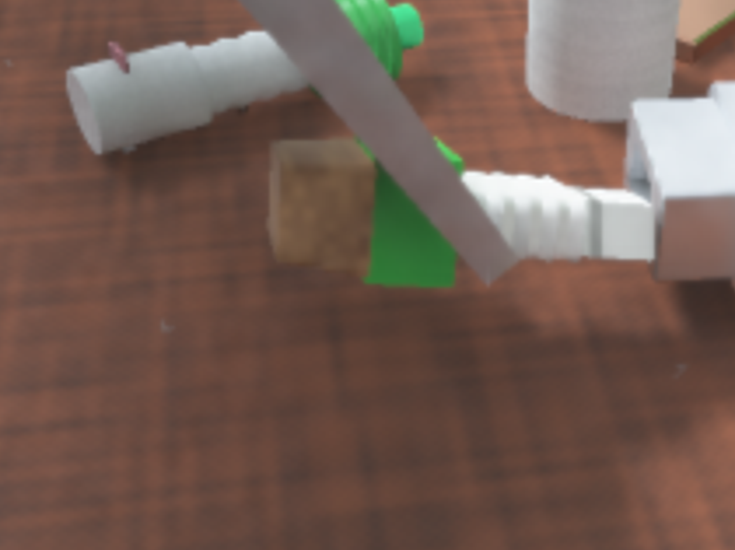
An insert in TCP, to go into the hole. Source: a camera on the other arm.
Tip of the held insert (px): (639, 223)
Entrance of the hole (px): (641, 189)
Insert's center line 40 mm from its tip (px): (320, 201)
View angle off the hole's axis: 79 degrees
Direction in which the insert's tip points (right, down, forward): [0.95, 0.02, 0.31]
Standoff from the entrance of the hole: 2 mm
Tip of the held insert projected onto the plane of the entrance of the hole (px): (651, 222)
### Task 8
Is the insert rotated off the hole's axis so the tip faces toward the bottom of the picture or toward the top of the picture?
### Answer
Down
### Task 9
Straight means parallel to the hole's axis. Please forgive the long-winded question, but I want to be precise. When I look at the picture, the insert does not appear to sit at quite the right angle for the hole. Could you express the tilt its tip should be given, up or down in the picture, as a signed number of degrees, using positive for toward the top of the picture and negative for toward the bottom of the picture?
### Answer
+6°
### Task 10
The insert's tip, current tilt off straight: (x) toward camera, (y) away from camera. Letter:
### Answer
y
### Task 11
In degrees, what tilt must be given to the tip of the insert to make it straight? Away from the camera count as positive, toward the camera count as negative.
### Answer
-8°
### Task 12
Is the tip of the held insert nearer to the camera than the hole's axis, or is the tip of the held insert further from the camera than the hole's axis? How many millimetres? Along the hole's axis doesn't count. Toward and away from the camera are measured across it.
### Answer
Unclear from this view: probably between 8 mm nearer and 2 mm further. A closer look or another angle would help.
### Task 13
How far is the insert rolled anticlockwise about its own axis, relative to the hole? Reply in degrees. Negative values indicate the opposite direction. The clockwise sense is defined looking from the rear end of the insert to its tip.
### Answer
25
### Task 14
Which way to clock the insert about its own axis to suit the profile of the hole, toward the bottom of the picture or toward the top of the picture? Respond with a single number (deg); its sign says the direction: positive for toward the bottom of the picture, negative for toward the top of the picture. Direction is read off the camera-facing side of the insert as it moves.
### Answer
25
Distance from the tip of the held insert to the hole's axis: 7 mm
